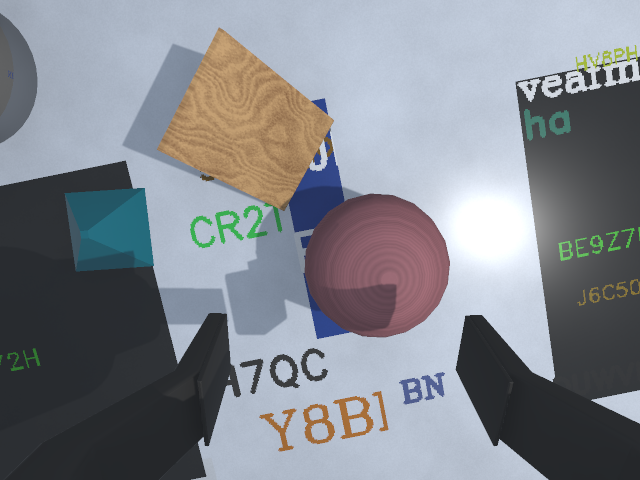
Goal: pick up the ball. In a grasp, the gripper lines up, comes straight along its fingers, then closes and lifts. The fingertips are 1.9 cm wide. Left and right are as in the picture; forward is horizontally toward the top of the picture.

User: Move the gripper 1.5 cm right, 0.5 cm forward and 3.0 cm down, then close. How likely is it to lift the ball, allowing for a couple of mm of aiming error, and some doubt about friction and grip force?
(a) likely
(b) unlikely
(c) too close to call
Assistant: b

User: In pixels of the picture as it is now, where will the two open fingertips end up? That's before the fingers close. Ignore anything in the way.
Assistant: (287, 295) and (469, 297)

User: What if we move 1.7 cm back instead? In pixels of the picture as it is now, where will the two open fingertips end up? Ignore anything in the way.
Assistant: (230, 398) and (457, 399)

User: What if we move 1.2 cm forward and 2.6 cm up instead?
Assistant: (202, 331) and (507, 333)

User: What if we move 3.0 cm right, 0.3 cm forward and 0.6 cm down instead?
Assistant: (333, 323) and (550, 324)
